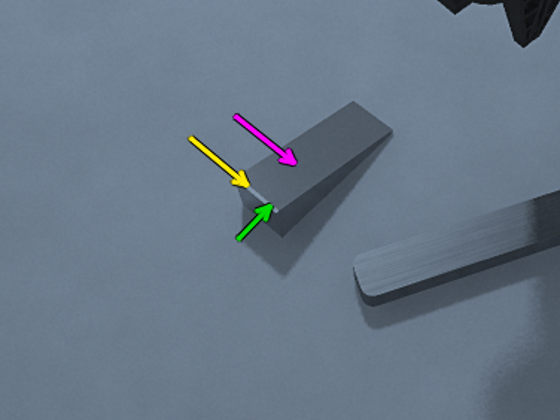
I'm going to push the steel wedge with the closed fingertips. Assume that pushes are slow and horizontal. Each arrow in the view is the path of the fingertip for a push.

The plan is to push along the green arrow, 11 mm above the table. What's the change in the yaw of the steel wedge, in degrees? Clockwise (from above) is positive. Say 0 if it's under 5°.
0
